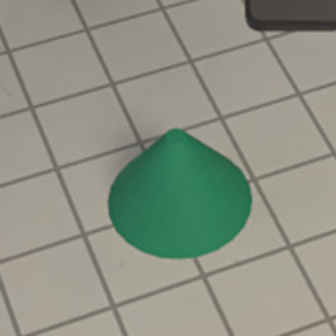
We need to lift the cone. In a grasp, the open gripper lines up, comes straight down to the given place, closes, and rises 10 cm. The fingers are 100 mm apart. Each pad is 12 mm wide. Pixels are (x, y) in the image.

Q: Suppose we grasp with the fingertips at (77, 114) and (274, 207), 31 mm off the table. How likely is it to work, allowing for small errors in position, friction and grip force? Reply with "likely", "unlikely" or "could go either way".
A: could go either way
